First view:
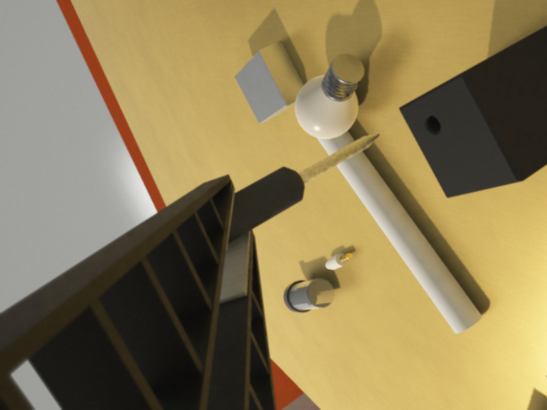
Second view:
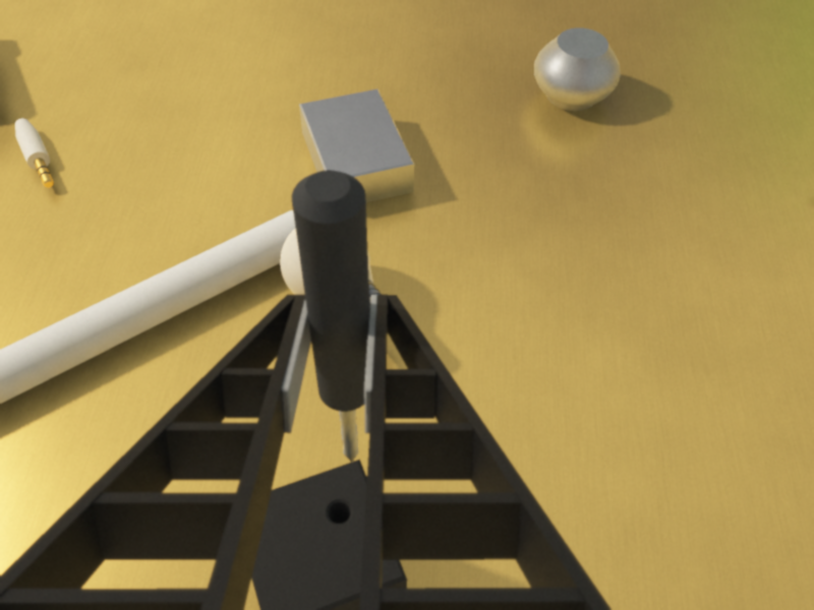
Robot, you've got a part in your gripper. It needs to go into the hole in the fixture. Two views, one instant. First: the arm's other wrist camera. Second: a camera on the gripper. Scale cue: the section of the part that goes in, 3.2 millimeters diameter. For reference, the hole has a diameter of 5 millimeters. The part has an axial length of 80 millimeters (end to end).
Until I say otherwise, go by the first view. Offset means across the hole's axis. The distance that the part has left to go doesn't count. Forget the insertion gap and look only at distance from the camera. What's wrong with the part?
Too far from the camera.
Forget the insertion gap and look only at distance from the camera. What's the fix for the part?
Move it toward the camera.
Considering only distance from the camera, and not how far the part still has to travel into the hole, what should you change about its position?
Move it closer to the camera
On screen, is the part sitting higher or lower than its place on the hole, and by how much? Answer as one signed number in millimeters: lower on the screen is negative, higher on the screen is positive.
+5.0 mm
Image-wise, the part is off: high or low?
High
